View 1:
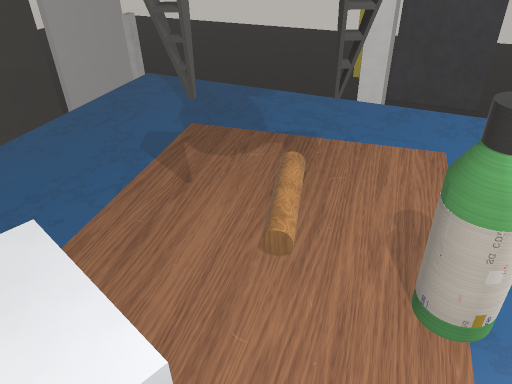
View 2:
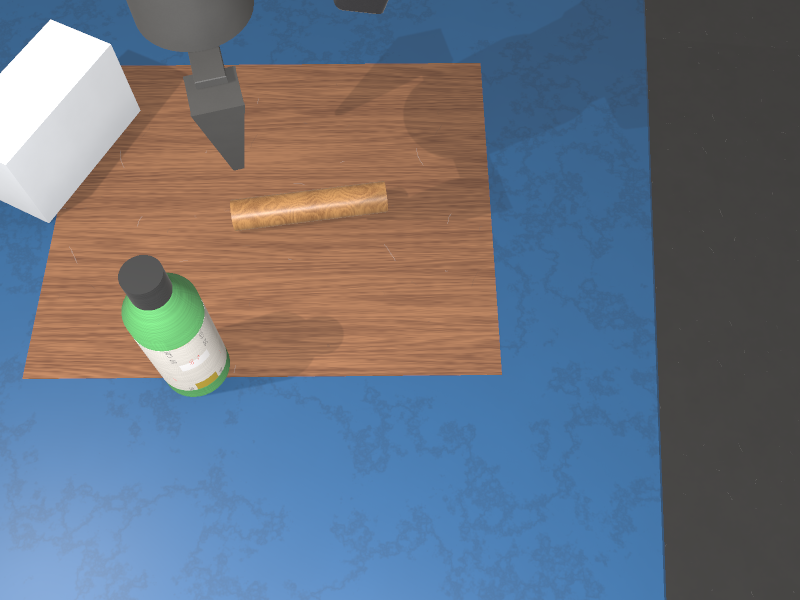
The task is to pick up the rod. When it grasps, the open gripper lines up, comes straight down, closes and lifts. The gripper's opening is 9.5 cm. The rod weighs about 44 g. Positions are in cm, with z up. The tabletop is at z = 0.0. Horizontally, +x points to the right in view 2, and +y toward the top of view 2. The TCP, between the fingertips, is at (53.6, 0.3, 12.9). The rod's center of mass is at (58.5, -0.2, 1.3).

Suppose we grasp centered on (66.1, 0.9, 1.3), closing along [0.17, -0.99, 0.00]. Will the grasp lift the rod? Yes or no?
No
